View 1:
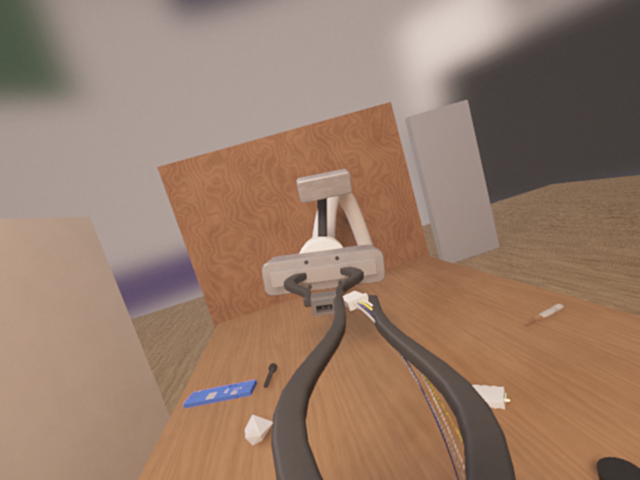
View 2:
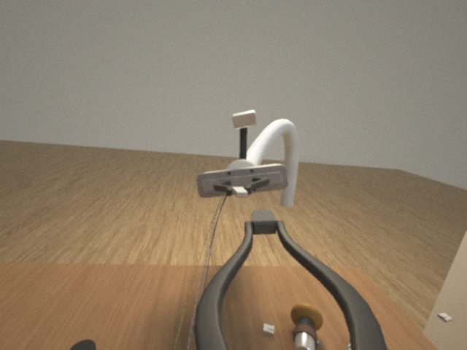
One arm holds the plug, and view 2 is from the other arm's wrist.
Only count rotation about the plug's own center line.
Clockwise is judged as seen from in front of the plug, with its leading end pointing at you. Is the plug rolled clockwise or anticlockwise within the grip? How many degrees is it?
15.8° clockwise
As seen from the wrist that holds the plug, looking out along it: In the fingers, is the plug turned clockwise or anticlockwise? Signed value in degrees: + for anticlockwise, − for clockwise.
+15.8
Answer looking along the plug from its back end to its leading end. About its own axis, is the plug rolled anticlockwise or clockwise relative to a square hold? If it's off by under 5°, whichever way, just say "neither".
anticlockwise
